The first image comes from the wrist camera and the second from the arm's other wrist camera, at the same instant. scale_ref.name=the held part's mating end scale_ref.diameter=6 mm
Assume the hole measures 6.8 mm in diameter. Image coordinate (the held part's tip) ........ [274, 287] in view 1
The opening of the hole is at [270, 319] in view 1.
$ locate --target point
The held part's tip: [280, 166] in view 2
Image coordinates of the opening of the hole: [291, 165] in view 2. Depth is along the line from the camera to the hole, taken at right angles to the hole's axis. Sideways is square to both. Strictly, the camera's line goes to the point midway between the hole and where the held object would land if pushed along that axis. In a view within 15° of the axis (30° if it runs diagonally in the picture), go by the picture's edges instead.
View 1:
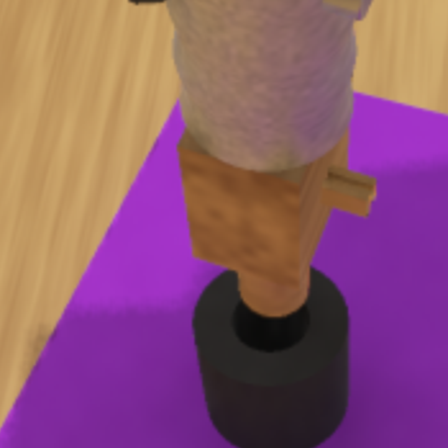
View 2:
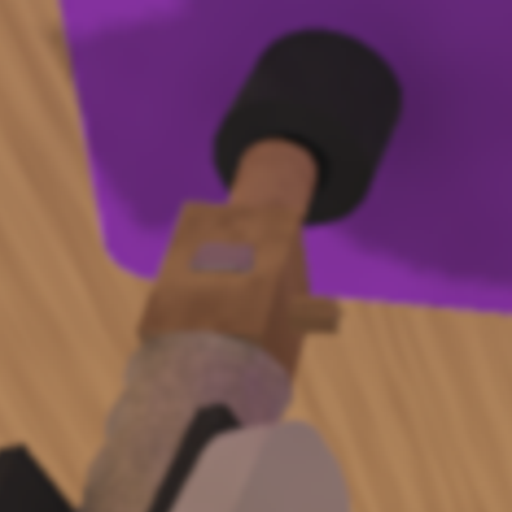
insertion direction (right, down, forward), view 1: [-0.03, 0.47, 0.88]
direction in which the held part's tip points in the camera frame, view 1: [-0.06, 0.36, 0.93]
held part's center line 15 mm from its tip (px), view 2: [239, 292]
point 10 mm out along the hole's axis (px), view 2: [256, 235]
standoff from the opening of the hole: 2 mm
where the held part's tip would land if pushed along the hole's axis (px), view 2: [288, 149]
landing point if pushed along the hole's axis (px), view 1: [275, 304]
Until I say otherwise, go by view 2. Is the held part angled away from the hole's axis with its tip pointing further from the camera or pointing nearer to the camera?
nearer
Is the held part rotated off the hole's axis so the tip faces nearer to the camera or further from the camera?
nearer
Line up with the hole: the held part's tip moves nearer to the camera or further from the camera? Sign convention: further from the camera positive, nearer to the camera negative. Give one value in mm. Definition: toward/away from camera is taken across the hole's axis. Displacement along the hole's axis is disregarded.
+1
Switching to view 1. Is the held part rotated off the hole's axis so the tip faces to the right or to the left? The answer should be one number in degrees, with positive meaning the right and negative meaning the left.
-1
